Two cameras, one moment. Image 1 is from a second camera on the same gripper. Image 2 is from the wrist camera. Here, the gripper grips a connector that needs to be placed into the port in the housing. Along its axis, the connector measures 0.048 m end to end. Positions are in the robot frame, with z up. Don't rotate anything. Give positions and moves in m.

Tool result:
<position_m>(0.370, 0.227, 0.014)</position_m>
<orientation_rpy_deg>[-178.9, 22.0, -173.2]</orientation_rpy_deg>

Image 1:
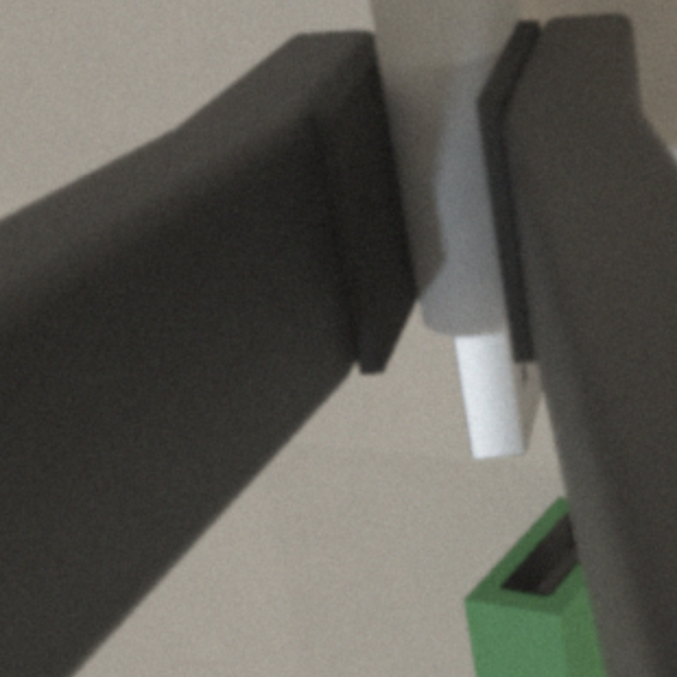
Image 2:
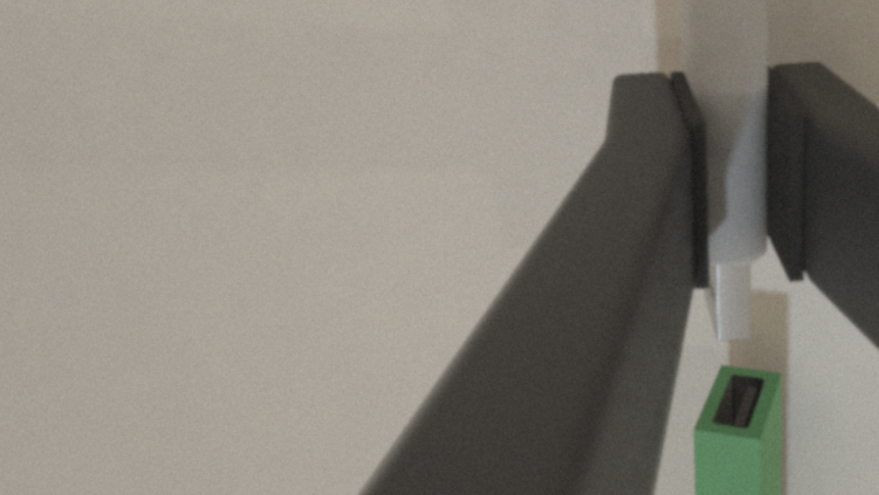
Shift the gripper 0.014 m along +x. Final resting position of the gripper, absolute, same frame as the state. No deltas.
(0.384, 0.227, 0.014)
